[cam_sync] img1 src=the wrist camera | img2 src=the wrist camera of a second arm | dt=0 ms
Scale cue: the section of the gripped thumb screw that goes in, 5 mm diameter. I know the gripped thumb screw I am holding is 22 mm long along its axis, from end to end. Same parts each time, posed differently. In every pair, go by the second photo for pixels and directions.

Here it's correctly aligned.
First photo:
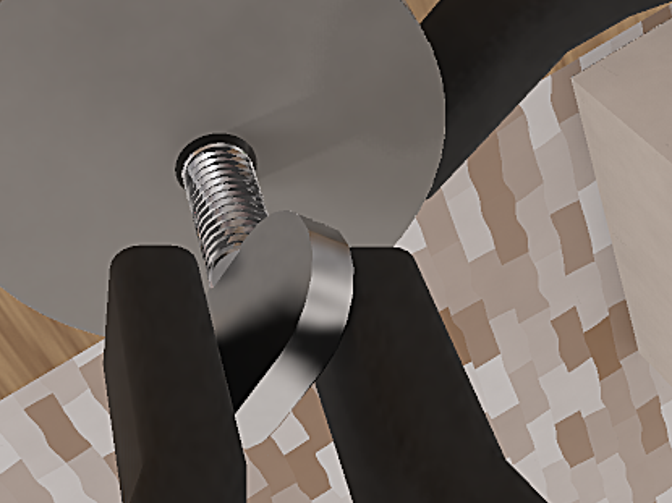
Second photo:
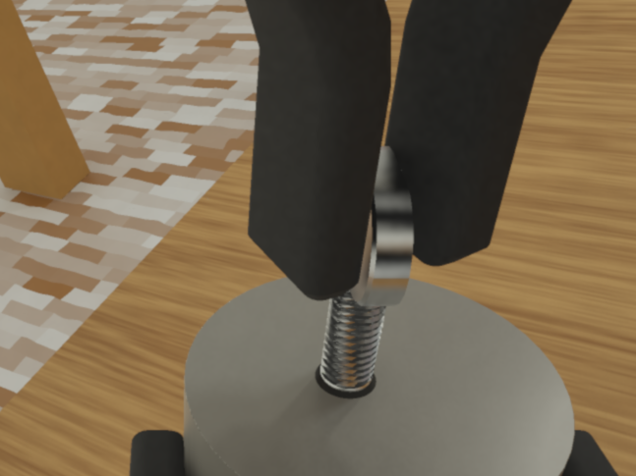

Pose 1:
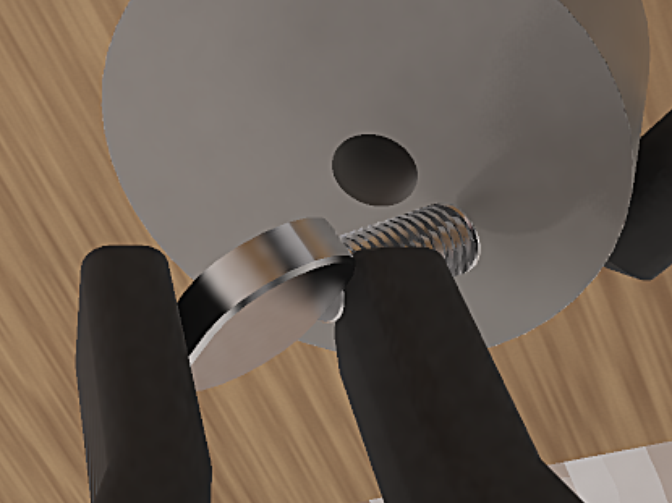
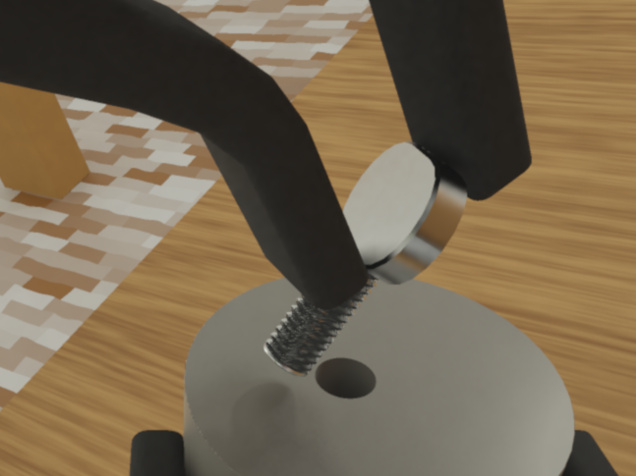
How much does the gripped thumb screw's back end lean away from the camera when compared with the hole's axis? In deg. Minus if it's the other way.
21.2
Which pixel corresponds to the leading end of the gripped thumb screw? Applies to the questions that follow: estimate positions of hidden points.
[284, 360]
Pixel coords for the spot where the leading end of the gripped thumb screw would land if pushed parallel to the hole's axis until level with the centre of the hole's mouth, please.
[282, 384]
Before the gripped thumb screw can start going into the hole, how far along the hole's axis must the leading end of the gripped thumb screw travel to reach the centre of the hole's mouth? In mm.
3.0 mm

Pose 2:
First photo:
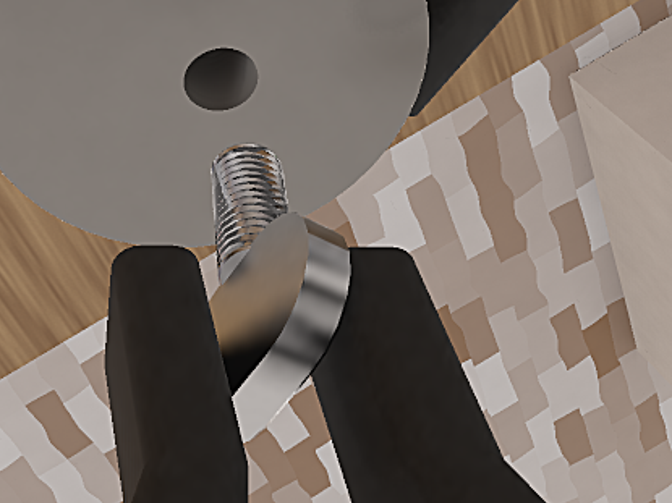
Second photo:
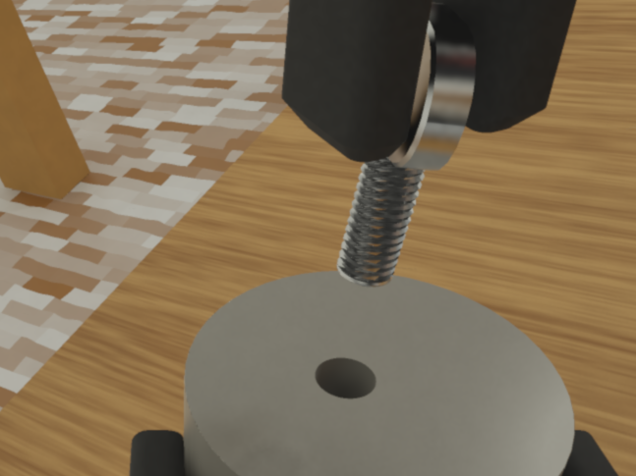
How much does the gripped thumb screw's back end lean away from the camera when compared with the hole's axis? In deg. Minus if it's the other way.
4.9
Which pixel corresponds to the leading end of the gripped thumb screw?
[363, 272]
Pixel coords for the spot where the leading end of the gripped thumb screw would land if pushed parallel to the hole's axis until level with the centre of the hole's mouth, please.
[346, 376]
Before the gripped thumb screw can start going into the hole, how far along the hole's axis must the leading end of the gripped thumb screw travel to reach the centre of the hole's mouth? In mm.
12.1 mm

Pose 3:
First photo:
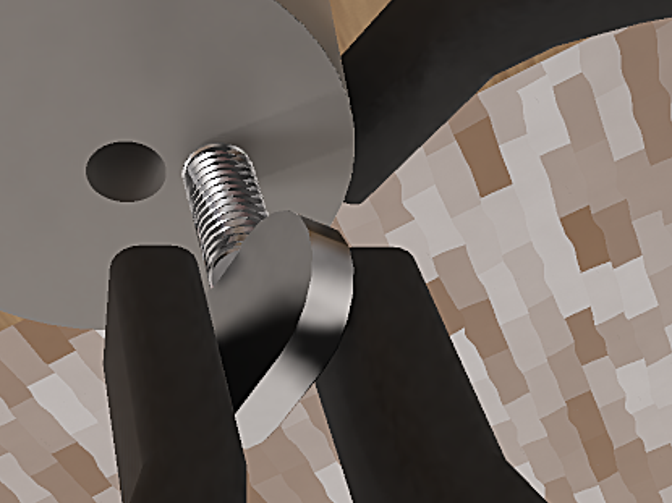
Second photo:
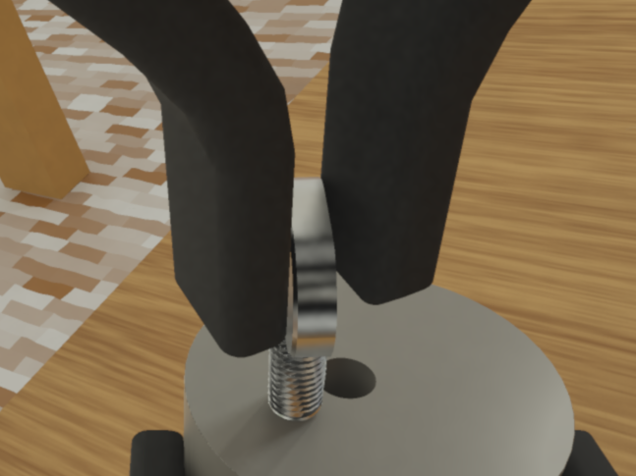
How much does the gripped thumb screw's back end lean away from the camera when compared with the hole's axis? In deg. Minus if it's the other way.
-8.3
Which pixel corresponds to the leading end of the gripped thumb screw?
[294, 401]
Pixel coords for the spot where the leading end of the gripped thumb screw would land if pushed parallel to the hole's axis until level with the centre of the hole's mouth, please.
[294, 405]
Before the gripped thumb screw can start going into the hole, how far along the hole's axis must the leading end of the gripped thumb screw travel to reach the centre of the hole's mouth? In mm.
0.5 mm

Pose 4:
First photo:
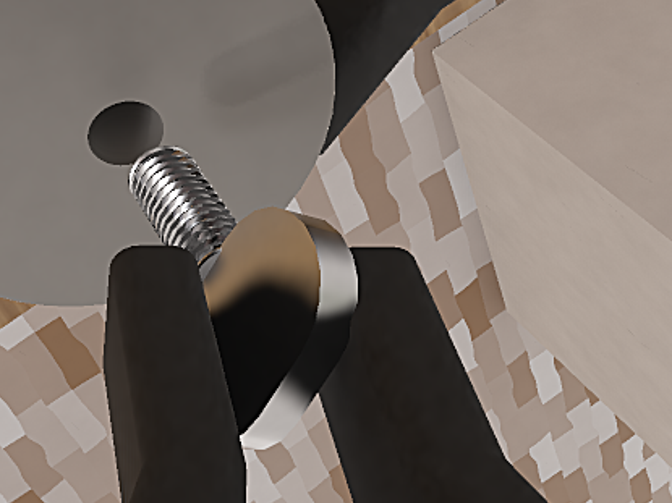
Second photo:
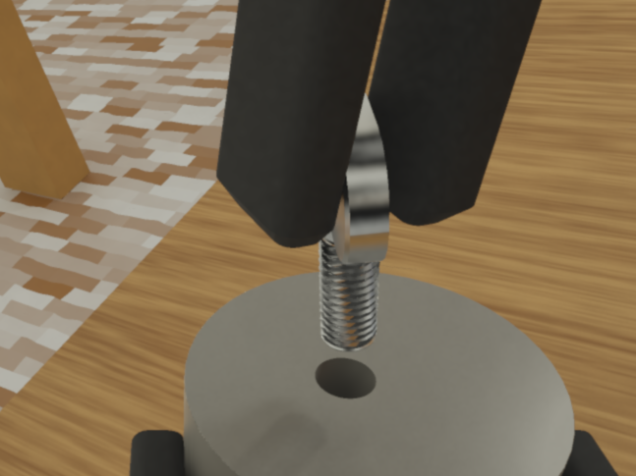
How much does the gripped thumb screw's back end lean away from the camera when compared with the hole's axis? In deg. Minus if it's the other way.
-5.2
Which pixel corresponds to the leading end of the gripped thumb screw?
[348, 334]
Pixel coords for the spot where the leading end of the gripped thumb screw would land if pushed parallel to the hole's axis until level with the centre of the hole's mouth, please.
[340, 386]
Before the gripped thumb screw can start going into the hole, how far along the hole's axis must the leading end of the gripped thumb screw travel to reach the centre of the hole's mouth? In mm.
6.3 mm
